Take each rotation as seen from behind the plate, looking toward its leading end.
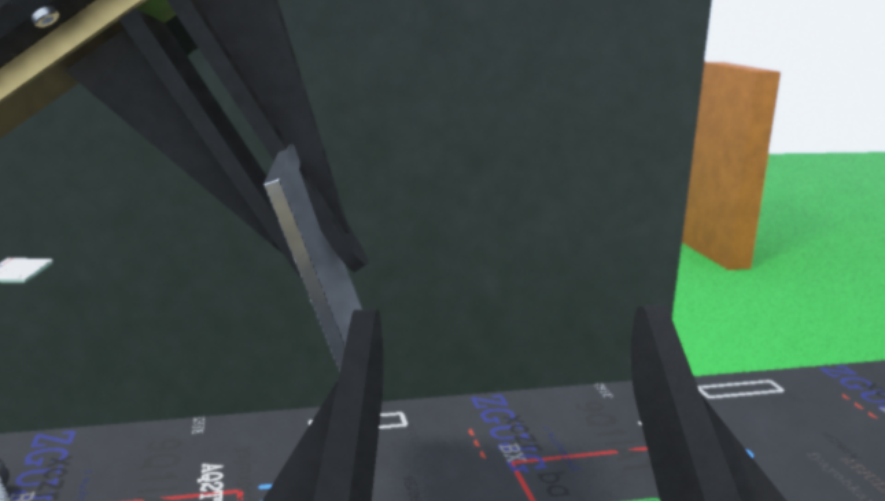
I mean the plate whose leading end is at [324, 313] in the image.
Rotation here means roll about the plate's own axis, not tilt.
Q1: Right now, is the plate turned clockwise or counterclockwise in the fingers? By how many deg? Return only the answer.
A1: counterclockwise, 15°

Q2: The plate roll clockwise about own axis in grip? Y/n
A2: no
